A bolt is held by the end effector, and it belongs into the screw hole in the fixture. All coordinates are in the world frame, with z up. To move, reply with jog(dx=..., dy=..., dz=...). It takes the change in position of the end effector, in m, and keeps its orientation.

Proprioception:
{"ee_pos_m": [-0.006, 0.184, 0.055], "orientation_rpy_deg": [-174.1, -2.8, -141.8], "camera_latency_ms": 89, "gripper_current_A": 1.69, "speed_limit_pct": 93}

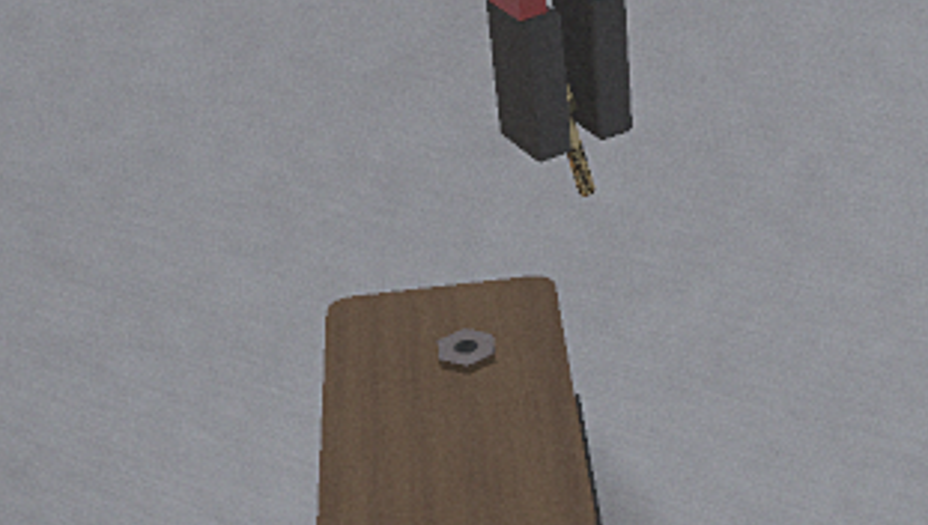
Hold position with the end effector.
jog(dx=0.000, dy=0.000, dz=0.000)
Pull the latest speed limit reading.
93%
